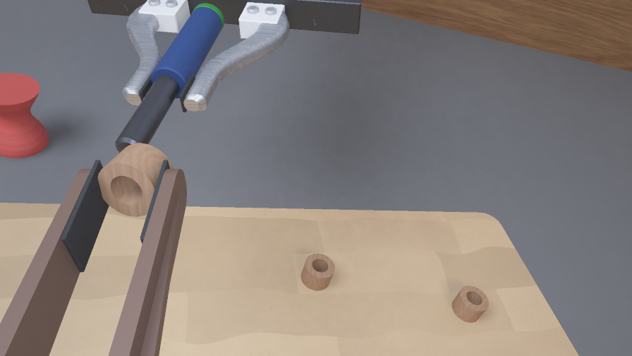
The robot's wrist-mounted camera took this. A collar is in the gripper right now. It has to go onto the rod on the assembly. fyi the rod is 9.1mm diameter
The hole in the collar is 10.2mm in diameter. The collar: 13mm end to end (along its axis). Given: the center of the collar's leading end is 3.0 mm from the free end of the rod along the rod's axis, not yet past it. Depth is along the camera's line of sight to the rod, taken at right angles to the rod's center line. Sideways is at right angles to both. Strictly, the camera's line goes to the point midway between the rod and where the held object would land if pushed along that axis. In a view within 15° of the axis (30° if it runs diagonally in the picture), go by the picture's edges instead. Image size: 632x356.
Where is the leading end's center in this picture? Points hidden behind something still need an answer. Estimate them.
x=147, y=168

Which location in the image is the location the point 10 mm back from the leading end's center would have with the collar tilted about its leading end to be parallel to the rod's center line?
x=134, y=191

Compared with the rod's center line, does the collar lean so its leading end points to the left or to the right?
right

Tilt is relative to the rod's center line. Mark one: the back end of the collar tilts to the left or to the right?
left

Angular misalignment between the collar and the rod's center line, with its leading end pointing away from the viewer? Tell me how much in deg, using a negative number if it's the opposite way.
11

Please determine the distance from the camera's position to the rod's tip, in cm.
16.9 cm

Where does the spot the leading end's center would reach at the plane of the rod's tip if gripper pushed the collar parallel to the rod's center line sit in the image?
x=150, y=162

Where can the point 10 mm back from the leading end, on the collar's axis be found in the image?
x=132, y=184

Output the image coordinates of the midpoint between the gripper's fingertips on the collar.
x=137, y=177

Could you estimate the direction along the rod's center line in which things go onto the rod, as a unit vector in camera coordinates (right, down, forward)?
[0.16, -0.71, 0.69]

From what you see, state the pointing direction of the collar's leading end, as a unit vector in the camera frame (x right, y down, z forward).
[0.19, -0.51, 0.84]

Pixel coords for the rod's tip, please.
x=127, y=150

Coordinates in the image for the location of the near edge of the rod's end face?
x=131, y=144

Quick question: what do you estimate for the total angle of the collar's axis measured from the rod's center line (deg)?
14°
